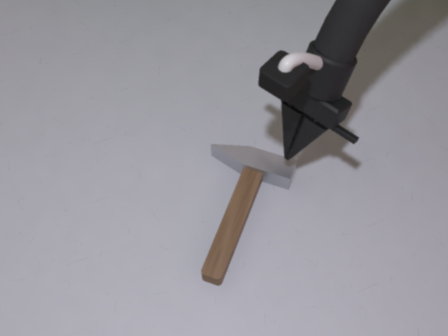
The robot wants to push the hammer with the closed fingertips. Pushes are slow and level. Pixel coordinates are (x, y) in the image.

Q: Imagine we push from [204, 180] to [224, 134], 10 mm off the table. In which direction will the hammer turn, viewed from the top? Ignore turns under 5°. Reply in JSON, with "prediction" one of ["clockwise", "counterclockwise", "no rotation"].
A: {"prediction": "clockwise"}
